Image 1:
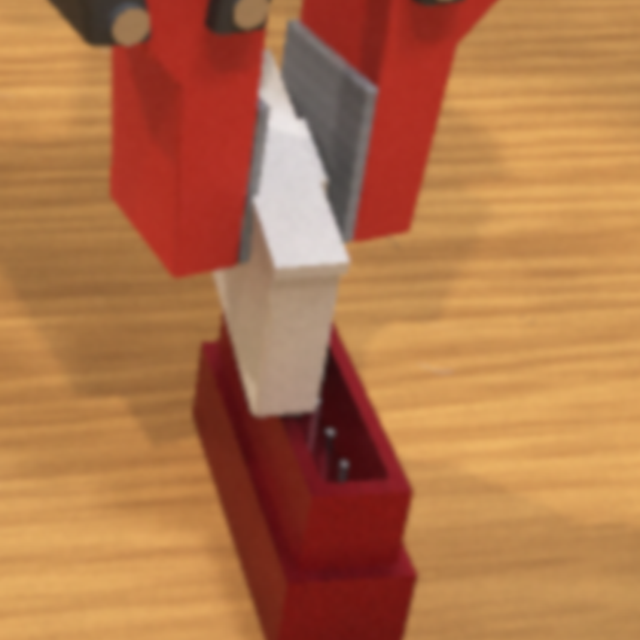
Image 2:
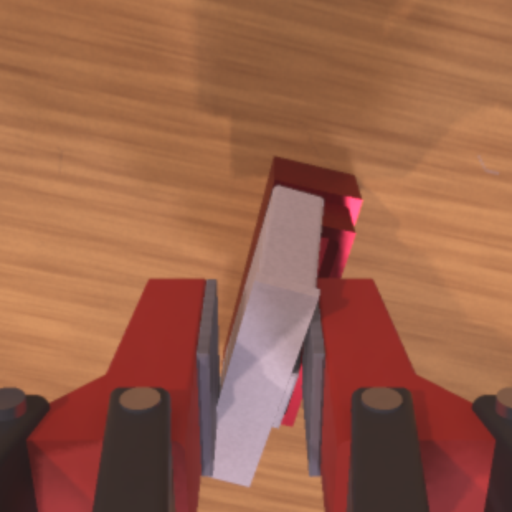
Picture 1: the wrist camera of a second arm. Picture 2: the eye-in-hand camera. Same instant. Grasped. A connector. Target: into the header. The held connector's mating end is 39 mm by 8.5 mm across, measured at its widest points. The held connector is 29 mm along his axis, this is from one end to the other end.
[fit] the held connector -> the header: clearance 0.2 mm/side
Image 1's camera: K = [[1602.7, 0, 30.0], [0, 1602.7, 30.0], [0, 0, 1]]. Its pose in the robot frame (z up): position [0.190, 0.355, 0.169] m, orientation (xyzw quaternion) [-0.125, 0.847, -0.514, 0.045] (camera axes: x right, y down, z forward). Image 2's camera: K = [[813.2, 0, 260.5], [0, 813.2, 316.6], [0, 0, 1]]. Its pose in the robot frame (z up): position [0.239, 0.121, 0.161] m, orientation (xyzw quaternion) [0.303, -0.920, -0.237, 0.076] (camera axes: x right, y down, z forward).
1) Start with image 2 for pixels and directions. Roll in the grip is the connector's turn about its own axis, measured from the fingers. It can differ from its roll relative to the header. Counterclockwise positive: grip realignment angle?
+13.9°
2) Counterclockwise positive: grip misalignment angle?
-13.9°
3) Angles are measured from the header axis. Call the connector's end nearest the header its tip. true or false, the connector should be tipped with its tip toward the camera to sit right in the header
false
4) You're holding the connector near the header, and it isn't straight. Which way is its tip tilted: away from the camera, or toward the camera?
toward
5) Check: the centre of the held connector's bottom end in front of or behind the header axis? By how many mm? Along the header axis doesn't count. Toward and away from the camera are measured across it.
In front, 12 mm
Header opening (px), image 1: (312, 377)
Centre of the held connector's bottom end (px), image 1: (251, 303)
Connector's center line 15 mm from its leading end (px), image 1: (262, 226)
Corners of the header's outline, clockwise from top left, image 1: (244, 290), (302, 287), (391, 479), (323, 483)
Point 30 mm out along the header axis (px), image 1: (344, 193)
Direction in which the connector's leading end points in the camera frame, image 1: [-0.01, 0.79, 0.62]
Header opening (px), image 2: (288, 329)
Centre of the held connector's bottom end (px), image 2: (270, 284)
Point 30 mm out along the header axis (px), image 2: (293, 423)
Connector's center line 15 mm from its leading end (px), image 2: (261, 336)
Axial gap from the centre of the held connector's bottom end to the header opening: 5 mm
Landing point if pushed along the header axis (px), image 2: (270, 272)
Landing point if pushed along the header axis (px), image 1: (247, 329)
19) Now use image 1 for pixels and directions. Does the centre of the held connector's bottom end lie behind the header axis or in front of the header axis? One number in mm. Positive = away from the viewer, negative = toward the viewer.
8
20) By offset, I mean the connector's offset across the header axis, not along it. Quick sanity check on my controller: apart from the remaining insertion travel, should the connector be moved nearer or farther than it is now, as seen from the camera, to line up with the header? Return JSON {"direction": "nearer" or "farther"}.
{"direction": "nearer"}
